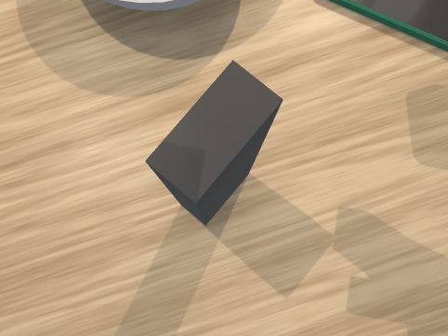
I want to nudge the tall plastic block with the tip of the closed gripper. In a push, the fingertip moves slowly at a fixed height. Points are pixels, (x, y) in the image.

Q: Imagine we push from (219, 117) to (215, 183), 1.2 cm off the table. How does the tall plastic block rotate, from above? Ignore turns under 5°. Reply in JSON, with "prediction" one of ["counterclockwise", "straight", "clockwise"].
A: {"prediction": "clockwise"}
